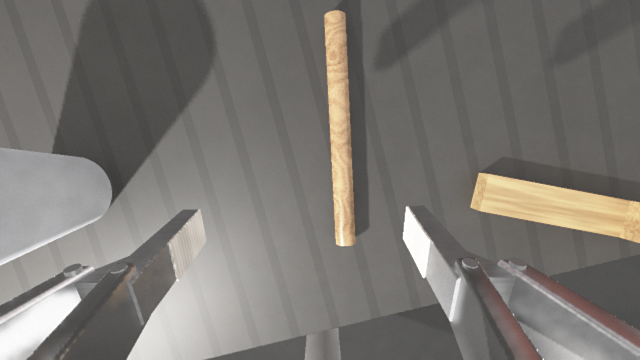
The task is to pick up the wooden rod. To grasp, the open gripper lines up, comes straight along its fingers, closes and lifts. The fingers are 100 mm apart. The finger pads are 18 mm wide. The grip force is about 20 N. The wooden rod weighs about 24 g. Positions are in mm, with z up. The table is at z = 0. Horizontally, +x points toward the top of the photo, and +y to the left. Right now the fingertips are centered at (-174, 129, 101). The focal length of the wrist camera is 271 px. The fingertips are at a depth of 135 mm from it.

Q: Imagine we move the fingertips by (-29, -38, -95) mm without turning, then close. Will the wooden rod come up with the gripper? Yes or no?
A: Yes

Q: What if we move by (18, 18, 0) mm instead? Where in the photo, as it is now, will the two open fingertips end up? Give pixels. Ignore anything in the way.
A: (165, 189) and (367, 186)

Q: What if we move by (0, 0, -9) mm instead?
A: (211, 220) and (399, 217)

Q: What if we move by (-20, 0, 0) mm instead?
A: (205, 263) and (403, 260)

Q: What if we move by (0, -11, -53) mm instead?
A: (252, 205) and (397, 202)
